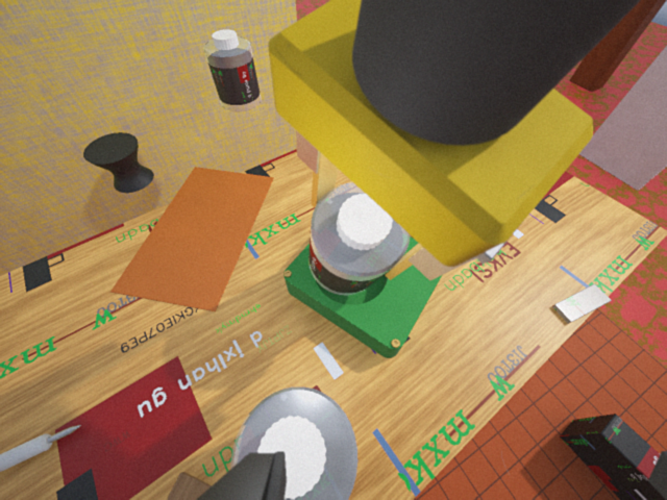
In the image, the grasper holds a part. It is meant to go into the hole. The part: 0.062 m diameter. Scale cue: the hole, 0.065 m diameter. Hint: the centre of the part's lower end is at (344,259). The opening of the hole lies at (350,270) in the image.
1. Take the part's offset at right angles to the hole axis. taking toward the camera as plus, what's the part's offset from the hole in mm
-4 mm

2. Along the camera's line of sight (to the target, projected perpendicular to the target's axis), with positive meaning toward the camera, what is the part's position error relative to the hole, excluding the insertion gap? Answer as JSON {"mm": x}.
{"mm": -4}

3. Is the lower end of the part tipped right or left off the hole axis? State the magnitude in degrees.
Left, 7°

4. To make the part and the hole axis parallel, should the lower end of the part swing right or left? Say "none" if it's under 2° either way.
Right

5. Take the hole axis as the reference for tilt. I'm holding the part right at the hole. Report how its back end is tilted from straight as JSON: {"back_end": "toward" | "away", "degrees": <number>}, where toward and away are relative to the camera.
{"back_end": "toward", "degrees": 17}

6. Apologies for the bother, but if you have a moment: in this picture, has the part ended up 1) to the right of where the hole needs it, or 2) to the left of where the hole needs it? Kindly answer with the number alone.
2

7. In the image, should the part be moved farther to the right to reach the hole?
Yes
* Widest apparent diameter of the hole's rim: 74 px
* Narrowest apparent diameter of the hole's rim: 63 px
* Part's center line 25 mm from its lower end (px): (348,251)
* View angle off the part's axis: 17°
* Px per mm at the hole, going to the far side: 1.0
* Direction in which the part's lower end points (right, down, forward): [-0.10, 0.29, 0.95]
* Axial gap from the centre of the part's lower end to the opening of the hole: 11 mm
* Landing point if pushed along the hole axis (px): (344,266)
